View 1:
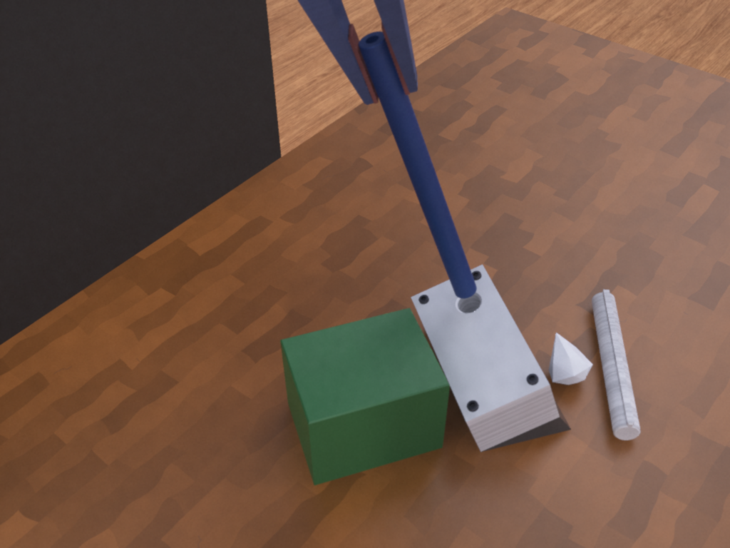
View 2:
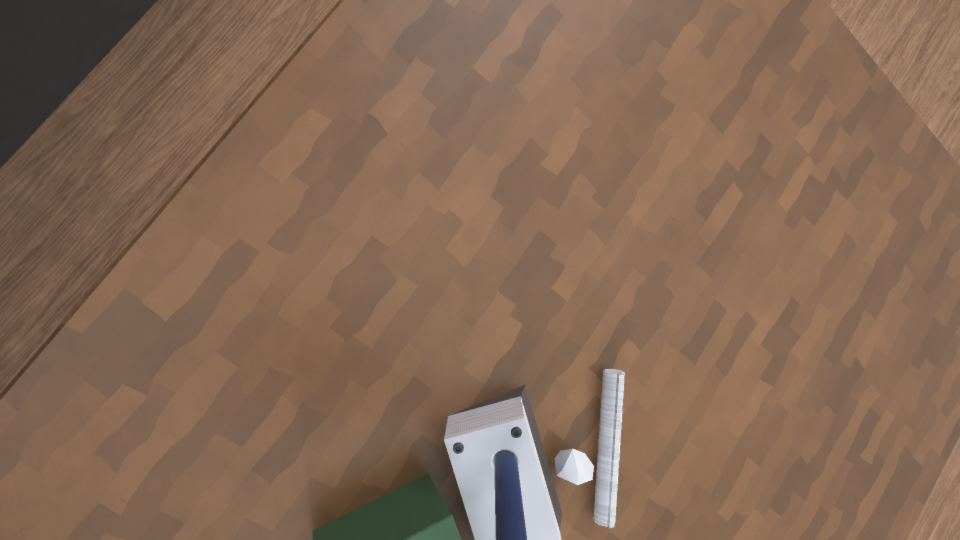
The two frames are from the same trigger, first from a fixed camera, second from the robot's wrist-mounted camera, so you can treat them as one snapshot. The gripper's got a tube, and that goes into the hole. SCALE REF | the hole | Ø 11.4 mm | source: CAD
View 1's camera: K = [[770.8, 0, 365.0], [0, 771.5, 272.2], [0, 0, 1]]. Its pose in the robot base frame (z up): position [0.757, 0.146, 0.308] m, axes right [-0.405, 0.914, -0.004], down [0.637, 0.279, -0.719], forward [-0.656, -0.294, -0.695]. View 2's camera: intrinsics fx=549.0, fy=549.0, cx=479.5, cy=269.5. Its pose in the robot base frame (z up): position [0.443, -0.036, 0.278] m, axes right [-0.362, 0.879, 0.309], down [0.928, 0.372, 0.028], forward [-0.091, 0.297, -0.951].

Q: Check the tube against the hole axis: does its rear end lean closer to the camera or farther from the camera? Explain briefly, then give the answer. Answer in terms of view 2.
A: If it were straight, the tube would be seen about 27° from end-on
It's seen about 23° from end-on
Its rear end leans 27 - 23 = 4° closer to the camera, so its leading end points farther from the camera
Answer: Closer
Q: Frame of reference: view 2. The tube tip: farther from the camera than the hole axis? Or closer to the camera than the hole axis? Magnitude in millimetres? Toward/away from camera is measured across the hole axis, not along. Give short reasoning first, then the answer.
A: View 2: leading end at (506,464), hole at (504,462)
View 1: leading end at (465,289), hole at (468,302)
Let g be the gap along the axis, d the offset away from view 2's camera, and s the offset to the right in view 2
s ≈ 0.6 mm
In view 2 it looks 1.1 mm out along the axis: 0.45 g + 0.89 d = 1.1
In view 1 it looks 6.1 mm out along the axis: 0.63 g - 0.77 d - 0.1 s = 6.1
Solving: g = 7.0 mm, d = -2.3 mm
Answer: Closer, 2.3 mm
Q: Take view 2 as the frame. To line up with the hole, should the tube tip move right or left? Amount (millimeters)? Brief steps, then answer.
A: Leading end at (506,464), hole at (504,462)
Gap along the axis ≈ 7.0 mm
Pushed straight in, it lands at (505,457)
Its miss has a component of 1.2 px right
Scale that way ≈ 2.1 px/mm
Offset = 1.2 / 2.1 = 0.6 mm
Answer: Left, 0.6 mm
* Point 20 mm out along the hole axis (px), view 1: (458,277)
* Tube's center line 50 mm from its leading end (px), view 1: (437,215)
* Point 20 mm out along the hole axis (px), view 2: (505,483)
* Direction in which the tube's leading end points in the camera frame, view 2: [0.02, -0.06, 1.00]
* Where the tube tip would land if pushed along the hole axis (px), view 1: (469,298)
